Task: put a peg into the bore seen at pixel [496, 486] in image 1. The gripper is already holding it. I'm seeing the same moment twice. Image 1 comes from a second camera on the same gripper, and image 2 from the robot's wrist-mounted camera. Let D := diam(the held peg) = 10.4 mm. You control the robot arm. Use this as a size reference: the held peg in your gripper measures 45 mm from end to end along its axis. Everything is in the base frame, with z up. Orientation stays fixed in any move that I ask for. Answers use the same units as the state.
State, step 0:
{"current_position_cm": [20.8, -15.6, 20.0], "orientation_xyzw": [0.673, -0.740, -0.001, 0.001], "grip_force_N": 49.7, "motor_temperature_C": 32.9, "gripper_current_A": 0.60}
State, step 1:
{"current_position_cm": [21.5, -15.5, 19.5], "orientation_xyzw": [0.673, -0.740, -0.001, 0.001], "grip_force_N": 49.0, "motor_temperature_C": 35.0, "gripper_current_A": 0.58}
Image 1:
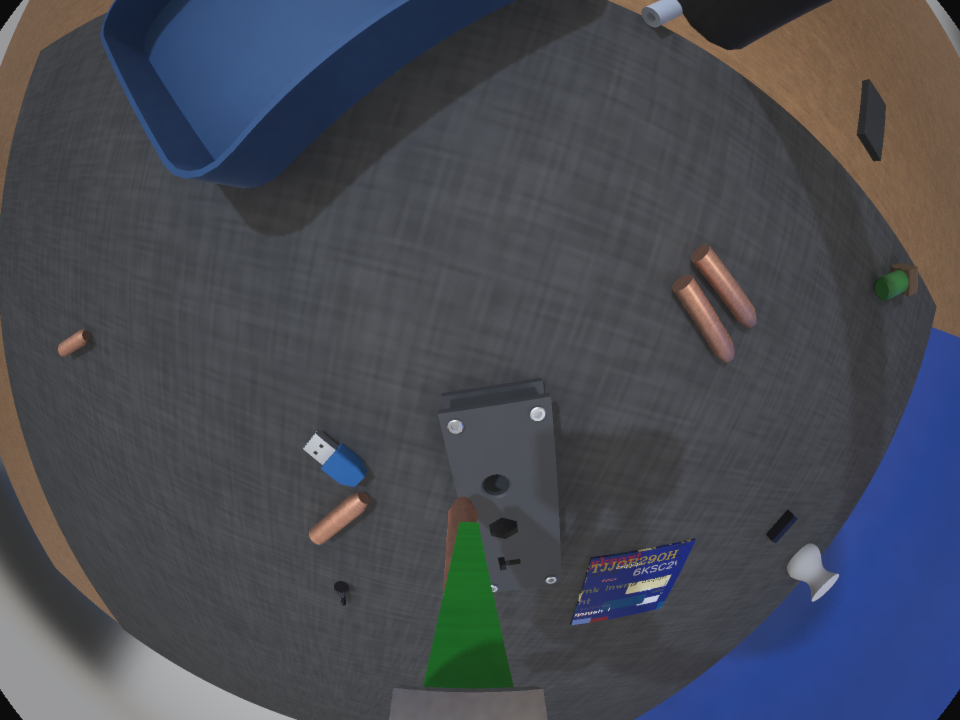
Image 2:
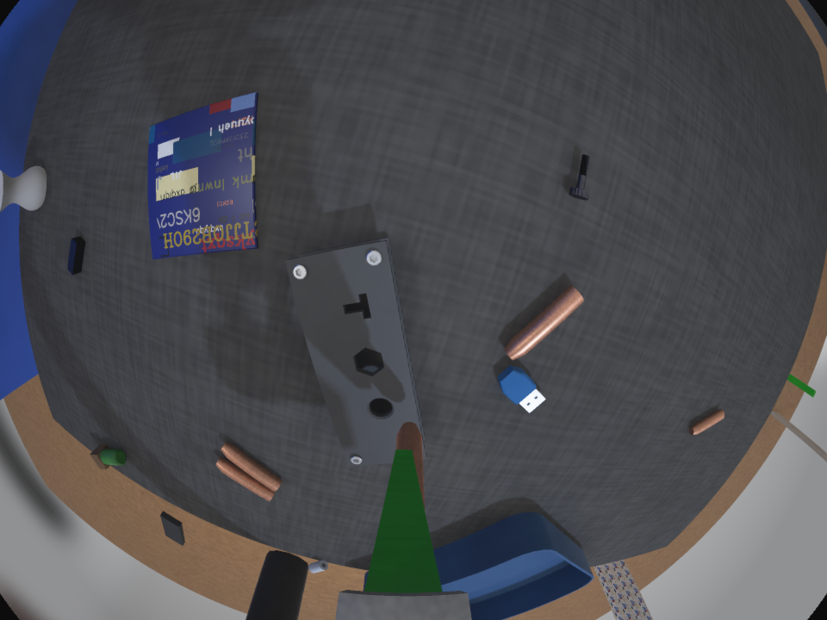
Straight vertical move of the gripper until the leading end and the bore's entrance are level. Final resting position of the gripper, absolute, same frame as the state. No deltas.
[21.5, -15.5, 18.3]
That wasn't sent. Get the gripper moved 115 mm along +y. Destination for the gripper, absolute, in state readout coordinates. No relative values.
[21.5, -4.0, 19.5]
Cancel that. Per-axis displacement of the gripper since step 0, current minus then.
[0.7, 0.1, -0.5]
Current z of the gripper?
19.5 cm
